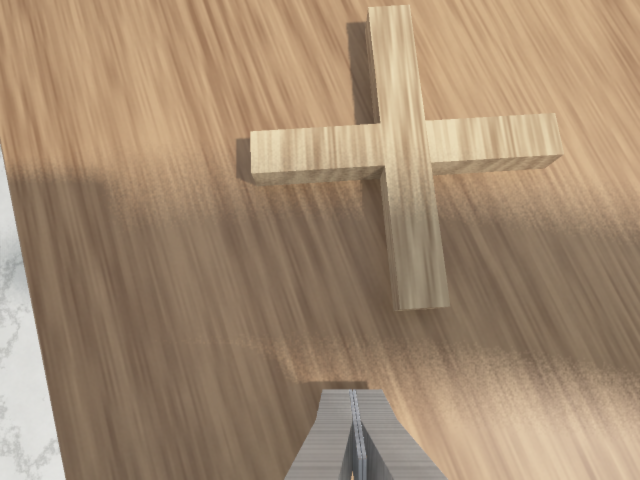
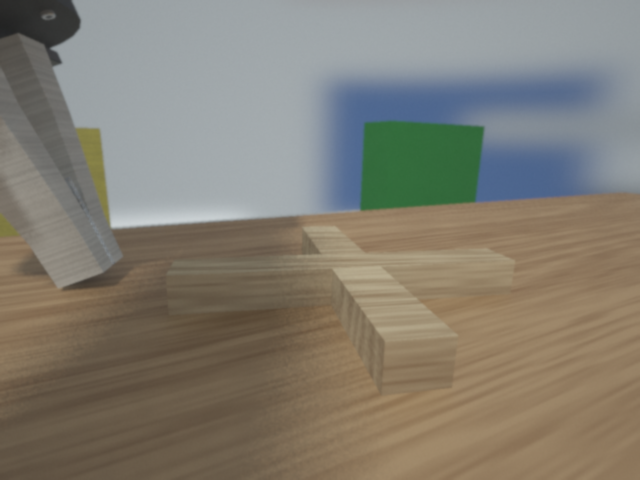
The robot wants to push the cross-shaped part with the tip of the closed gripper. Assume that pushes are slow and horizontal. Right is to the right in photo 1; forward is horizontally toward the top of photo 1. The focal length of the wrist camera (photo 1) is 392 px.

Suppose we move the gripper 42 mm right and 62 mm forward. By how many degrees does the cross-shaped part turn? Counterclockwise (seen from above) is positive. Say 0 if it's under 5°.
20
